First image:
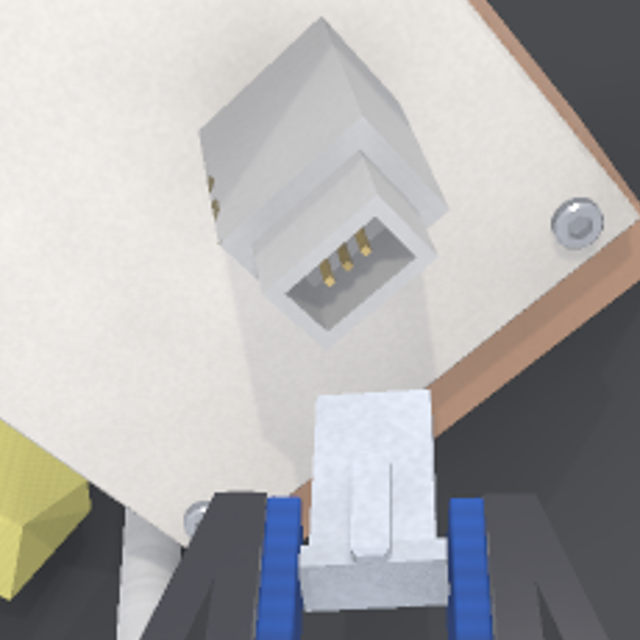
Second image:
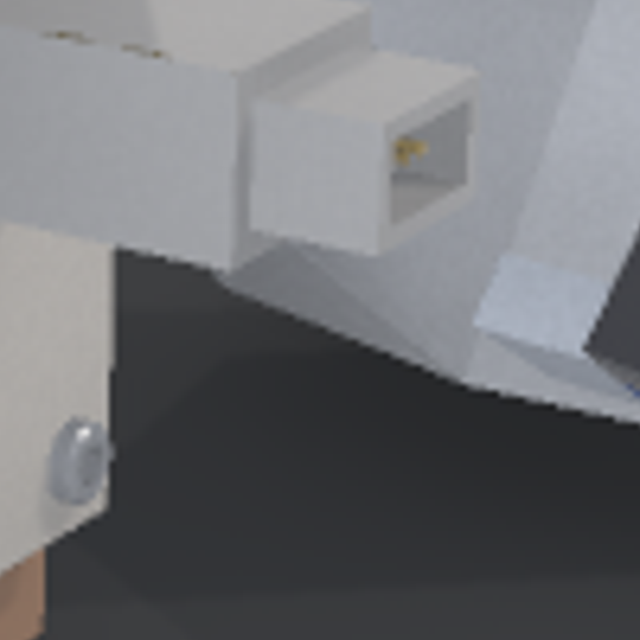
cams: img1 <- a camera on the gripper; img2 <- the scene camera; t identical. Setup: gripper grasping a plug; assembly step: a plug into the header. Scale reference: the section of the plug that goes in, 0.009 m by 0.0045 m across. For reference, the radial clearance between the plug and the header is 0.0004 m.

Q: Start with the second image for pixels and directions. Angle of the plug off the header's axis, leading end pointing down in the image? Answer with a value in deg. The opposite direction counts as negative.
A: -3
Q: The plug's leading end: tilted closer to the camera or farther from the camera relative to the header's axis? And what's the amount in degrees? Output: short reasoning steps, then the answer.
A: If it were straight, the plug would be seen about 67° from end-on
It's seen about 55° from end-on
Its tail end leans 67 - 55 = 12° closer to the camera, so its leading end points farther from the camera
Answer: farther, 12°
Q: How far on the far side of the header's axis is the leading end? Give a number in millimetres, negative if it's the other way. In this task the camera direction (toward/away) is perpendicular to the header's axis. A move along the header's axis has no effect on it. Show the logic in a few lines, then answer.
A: The second image: leading end at (522, 314), header at (430, 162)
The first image: leading end at (375, 410), header at (350, 275)
Let g be the gap along the axis, d the offset away from the second image's camera, and s the offset downward in the second image
s ≈ 7.4 mm
In the second image it looks 6.9 mm out along the axis: 0.91 g + 0.42 d - 0.01 s = 6.9
In the first image it looks -1.4 mm across the axis (right is positive): 1.0 d + 0.07 s = -1.4
Solving: g = 8.5 mm, d = -1.9 mm
Answer: -1.9
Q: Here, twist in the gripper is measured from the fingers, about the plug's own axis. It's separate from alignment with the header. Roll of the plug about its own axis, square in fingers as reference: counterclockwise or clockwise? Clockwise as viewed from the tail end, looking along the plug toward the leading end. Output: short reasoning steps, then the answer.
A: Across its leading end, its midline runs from (507, 350) to (537, 278)
Square in the fingers, that would run from (505, 349) to (539, 279)
So it's rolled about 5° counterclockwise
Answer: counterclockwise
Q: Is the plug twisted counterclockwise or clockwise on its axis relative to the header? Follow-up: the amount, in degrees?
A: clockwise, 34°
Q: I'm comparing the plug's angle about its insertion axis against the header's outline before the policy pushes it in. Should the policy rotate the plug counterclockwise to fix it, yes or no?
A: Yes.
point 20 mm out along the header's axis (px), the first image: (396, 418)
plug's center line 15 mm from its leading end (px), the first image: (374, 550)
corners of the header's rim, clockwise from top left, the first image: (284, 293), (375, 215), (416, 257), (327, 331)
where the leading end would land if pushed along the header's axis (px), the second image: (389, 285)
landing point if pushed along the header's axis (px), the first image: (358, 353)
